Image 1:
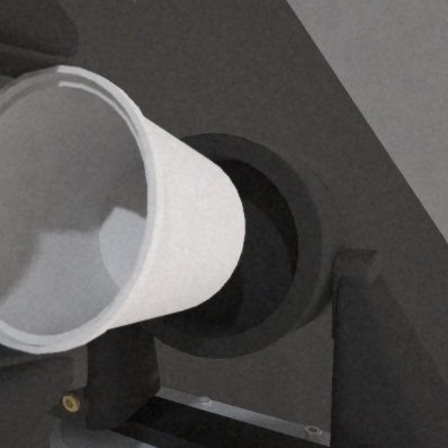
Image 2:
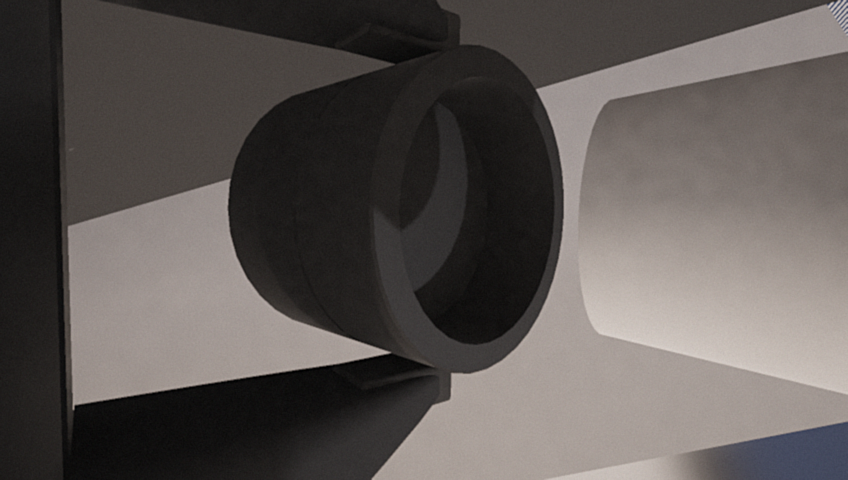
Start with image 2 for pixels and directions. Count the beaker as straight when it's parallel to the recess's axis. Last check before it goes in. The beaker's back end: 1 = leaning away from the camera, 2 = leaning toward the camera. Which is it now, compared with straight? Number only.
1

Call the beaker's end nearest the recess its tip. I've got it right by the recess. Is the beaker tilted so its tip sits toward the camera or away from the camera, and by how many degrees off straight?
Tip toward the camera, 6°

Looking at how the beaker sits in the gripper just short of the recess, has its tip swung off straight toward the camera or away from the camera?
Its tip has swung 6° toward the camera.

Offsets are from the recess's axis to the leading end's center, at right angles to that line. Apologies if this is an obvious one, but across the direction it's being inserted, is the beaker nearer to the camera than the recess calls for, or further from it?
further

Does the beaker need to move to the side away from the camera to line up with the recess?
No

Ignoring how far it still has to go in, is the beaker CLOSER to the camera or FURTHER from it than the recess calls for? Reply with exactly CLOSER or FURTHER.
FURTHER
